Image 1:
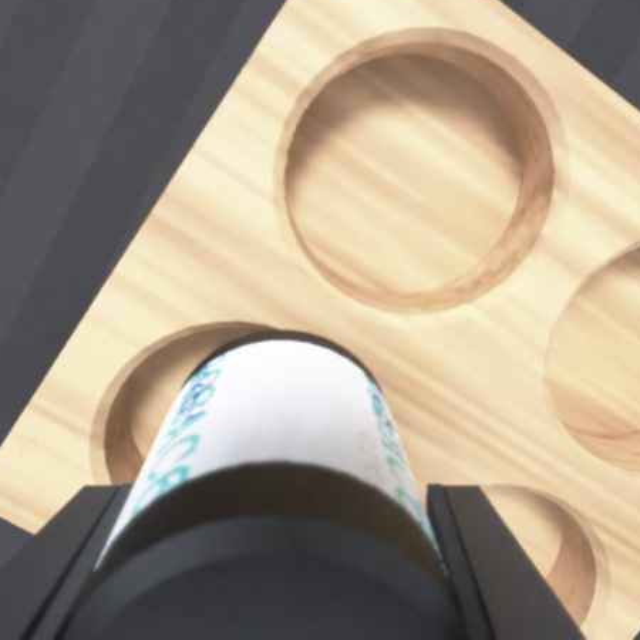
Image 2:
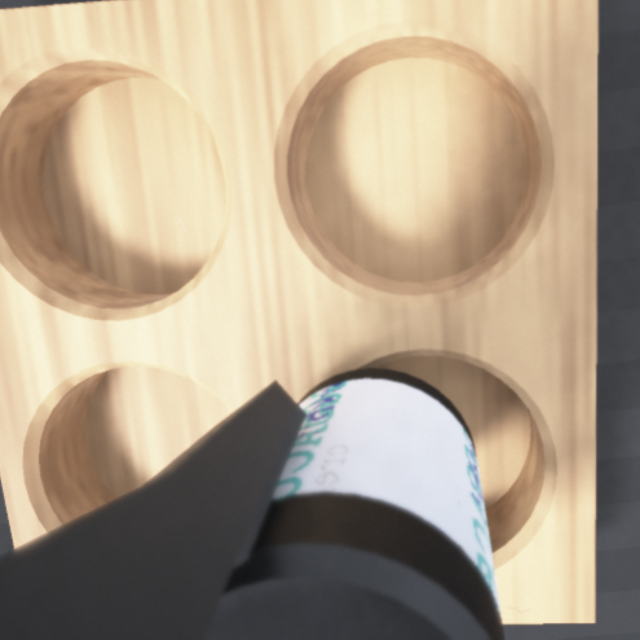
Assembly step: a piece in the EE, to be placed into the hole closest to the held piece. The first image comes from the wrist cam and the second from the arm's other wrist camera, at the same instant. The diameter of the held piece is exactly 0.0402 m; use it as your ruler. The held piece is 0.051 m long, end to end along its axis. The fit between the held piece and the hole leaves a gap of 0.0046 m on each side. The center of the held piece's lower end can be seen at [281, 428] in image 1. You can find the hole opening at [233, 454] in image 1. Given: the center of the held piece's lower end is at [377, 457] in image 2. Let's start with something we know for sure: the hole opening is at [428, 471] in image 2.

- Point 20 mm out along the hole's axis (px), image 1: [217, 532]
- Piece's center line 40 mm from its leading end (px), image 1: [272, 619]
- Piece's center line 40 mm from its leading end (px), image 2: [339, 635]
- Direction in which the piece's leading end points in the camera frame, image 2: [0.06, -0.16, 0.99]
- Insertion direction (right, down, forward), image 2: [0.05, -0.15, 0.99]
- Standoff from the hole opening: 1.4 mm
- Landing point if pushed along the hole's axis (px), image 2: [378, 453]
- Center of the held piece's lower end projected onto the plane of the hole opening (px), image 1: [281, 424]

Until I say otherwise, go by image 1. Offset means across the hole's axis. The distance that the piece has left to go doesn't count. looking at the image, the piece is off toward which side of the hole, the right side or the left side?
the right side

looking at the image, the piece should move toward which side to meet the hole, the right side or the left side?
the left side

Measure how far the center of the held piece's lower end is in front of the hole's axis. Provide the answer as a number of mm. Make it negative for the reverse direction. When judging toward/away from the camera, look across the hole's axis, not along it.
7.2

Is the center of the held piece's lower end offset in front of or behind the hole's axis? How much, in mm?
In front, 7.2 mm

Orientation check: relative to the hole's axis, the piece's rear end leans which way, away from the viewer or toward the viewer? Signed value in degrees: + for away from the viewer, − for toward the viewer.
-1

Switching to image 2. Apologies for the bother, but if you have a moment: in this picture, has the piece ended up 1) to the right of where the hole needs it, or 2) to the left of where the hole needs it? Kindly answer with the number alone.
2

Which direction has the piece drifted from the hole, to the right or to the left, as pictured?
It has drifted to the left.

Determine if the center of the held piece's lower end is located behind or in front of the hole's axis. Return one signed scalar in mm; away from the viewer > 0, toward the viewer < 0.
-2.9

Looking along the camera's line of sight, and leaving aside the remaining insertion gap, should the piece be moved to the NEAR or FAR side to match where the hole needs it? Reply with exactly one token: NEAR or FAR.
FAR
